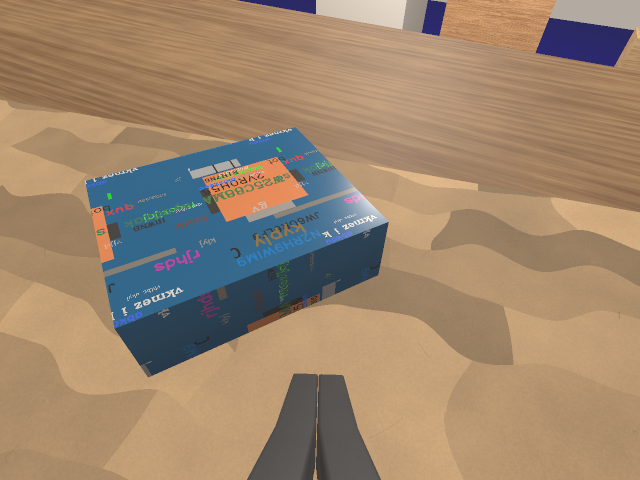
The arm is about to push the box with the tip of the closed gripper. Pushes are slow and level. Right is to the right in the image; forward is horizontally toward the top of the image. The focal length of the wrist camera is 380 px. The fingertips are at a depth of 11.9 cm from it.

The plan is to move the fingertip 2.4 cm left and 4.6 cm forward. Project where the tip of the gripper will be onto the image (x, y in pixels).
(258, 277)

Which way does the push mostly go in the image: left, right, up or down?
up

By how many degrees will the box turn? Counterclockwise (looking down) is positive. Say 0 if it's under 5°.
0

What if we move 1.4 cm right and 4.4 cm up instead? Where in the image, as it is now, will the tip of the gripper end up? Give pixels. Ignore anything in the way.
(379, 313)
